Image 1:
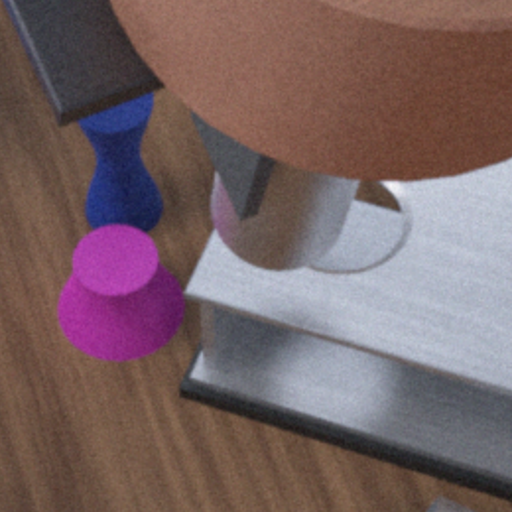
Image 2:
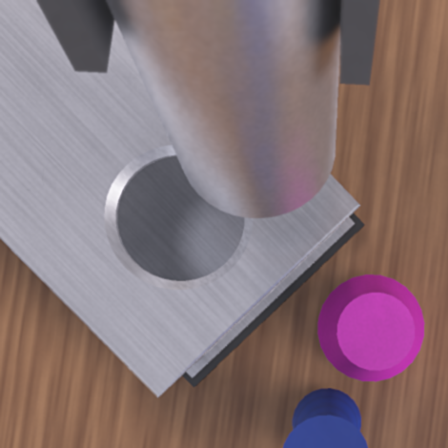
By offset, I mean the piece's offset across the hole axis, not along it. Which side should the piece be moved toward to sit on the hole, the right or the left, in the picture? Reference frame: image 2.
left
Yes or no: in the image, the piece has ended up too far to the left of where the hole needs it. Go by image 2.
No
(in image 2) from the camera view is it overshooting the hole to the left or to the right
to the right
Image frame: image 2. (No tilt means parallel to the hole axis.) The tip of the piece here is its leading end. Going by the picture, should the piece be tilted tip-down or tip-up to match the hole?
tip-up
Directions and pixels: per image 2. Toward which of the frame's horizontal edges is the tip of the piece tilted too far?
Toward the bottom edge
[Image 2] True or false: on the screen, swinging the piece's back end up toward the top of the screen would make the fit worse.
True
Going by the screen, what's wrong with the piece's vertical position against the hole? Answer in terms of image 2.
It's high
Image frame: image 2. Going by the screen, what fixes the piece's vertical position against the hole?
Bring it lower
